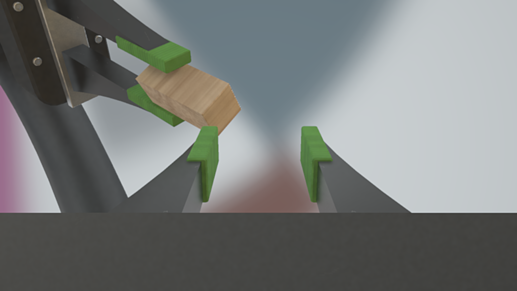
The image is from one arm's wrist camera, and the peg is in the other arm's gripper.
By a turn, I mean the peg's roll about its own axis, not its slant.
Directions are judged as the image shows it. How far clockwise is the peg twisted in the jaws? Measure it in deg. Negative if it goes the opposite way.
-23

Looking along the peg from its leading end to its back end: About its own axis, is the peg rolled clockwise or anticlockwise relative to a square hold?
anticlockwise
